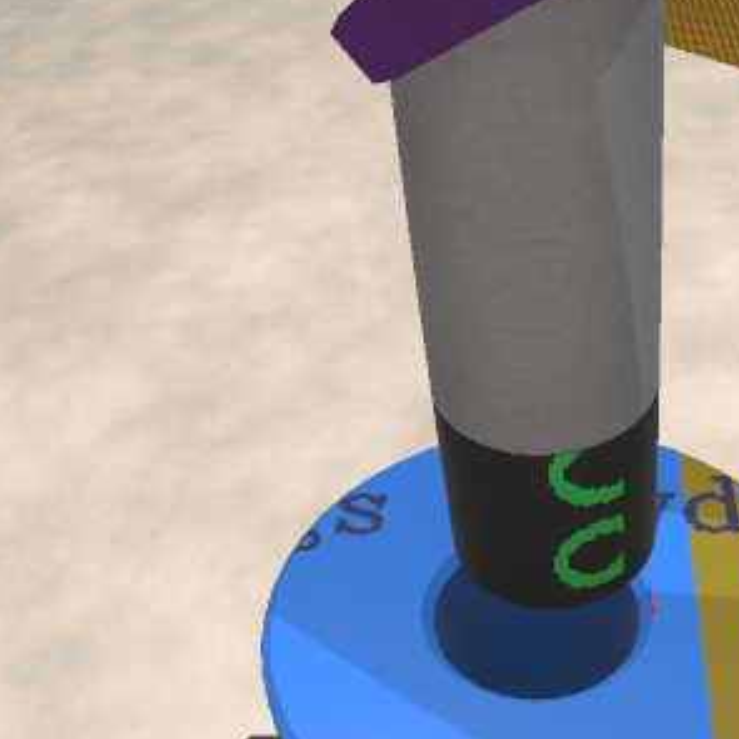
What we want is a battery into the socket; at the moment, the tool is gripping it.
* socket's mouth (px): (536, 608)
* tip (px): (554, 532)
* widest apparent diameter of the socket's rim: 208 px
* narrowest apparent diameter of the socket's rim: 158 px
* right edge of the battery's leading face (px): (655, 529)
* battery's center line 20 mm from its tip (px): (544, 361)
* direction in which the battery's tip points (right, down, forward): [0.04, 0.78, 0.62]
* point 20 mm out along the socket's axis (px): (534, 446)
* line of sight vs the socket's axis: 40°
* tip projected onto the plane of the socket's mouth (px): (554, 572)
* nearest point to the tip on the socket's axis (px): (536, 569)
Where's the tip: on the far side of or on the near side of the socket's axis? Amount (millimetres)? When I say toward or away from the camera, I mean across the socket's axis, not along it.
4 mm to the far side
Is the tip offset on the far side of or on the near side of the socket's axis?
far side
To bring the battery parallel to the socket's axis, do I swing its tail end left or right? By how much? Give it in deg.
3° right
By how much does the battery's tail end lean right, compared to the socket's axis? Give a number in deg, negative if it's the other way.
-3
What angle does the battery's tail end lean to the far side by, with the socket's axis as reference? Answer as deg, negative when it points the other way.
-1
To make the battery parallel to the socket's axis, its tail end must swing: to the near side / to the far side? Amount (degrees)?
1° to the far side
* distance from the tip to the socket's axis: 5 mm
